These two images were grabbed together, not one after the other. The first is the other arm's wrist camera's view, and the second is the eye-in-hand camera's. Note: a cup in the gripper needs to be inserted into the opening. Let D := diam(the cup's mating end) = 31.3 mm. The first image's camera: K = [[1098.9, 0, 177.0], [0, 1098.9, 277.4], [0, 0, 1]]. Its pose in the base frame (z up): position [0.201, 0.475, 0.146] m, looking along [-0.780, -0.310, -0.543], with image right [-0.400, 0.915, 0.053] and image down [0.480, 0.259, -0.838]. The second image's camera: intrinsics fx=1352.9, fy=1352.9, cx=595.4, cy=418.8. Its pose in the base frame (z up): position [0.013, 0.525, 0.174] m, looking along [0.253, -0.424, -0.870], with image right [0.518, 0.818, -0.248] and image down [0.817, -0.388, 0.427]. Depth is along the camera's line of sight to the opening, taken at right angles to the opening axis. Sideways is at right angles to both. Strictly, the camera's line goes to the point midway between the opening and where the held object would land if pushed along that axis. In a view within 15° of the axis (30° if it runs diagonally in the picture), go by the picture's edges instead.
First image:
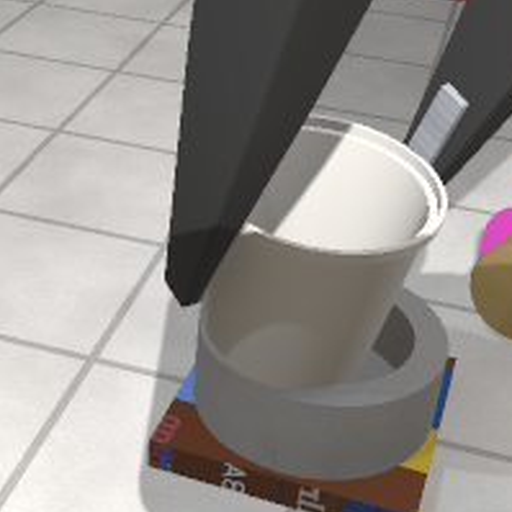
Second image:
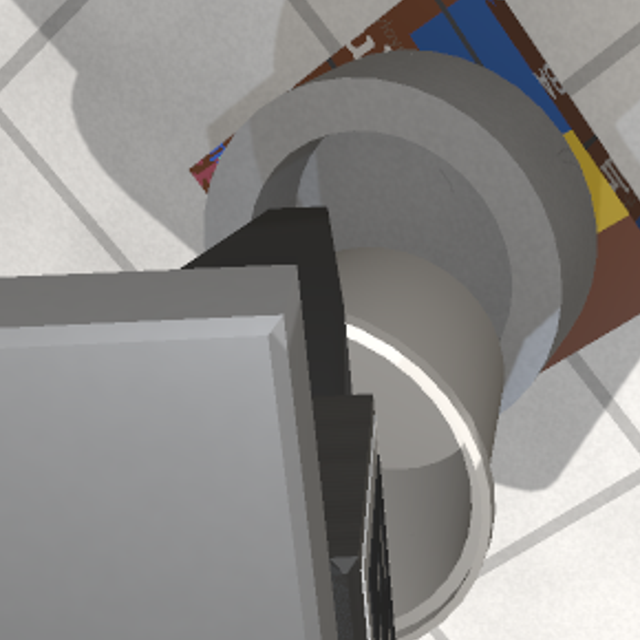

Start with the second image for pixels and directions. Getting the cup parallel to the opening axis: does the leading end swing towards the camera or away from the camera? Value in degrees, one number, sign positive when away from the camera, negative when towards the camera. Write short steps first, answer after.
If it were straight, the cup would be seen about 33° from end-on
It's seen about 29° from end-on
Its back end leans 33 - 29 = 4° towards the camera, so its leading end points away from the camera
Answer: -4

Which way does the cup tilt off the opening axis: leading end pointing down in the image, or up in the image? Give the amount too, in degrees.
up, 5°

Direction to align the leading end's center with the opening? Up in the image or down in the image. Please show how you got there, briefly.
Leading end at (383, 364), opening at (377, 270)
Gap along the axis ≈ 4.0 mm
Pushed straight in, it lands at (395, 352)
Its miss has a component of 71.8 px down in the image
Scale that way ≈ 7.89 px/mm
Offset = 71.8 / 7.89 = 9.1 mm
Answer: up
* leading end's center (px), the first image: (285, 330)
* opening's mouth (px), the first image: (322, 326)
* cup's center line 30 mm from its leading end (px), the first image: (316, 198)
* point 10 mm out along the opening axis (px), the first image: (329, 283)
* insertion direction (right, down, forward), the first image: [-0.05, 0.84, 0.54]
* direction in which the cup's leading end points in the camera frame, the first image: [-0.11, 0.78, 0.62]
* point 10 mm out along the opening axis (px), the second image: (345, 297)
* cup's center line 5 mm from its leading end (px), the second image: (372, 380)
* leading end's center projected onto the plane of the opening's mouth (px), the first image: (283, 347)

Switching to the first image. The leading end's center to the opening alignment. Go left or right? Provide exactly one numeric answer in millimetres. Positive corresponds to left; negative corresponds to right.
-6.8

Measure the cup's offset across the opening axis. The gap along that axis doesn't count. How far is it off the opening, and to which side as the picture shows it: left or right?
6.8 mm to the left

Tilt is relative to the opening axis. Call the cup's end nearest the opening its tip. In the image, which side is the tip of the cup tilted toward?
Left

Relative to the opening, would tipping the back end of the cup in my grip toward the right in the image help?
No
